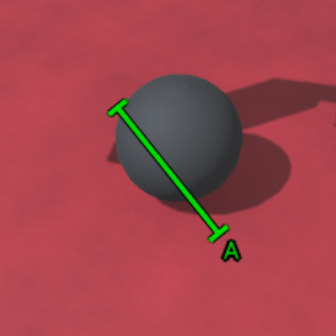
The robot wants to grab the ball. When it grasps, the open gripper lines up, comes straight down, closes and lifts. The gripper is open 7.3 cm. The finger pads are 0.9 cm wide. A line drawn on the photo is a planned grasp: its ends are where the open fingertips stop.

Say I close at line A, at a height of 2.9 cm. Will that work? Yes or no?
No
